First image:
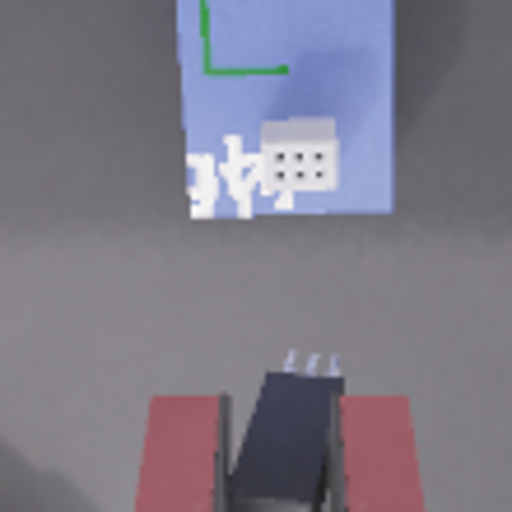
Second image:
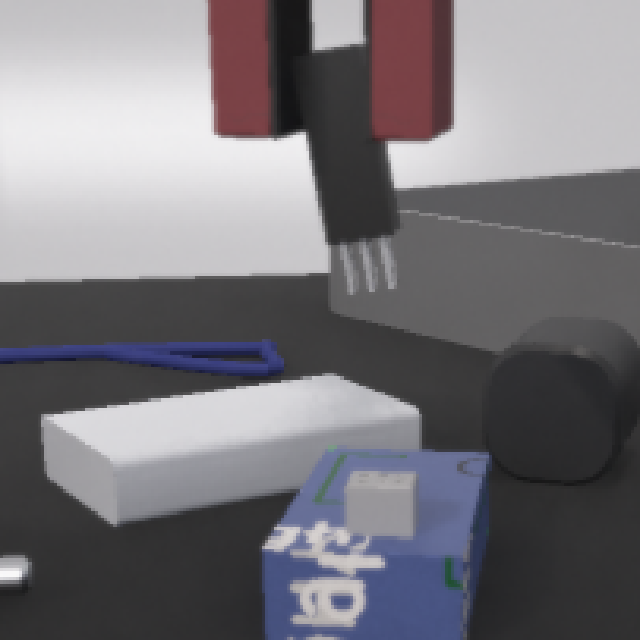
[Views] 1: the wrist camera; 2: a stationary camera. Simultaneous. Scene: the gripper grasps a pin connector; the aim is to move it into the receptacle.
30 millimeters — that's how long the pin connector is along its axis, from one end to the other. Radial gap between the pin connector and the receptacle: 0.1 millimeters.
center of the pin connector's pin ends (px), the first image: (314, 365)
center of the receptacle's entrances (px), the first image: (299, 166)
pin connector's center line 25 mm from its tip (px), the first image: (276, 496)
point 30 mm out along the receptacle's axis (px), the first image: (303, 275)
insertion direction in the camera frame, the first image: [0.00, -0.46, 0.89]
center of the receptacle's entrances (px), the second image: (382, 478)
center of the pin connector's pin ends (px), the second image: (374, 288)
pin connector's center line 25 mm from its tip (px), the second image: (336, 87)
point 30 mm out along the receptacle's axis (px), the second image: (380, 268)
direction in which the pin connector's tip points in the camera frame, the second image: [0.16, 0.94, 0.31]
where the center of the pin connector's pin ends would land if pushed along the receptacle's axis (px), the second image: (376, 505)
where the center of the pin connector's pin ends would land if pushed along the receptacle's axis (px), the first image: (309, 249)
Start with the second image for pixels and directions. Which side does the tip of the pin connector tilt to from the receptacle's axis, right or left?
right
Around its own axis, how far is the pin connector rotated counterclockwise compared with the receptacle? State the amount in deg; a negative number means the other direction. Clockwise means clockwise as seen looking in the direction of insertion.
-2
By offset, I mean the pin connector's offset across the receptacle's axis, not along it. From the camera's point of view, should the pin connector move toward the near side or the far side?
Toward the far side.
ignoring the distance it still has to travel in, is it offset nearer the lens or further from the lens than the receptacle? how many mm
nearer the lens, 12.2 mm
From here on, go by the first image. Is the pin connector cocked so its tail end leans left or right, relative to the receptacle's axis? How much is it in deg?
left, 10°
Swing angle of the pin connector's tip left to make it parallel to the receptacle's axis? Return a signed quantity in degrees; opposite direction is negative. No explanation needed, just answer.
10
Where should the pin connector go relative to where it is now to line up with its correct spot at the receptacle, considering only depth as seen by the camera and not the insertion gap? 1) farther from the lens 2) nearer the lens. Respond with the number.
2
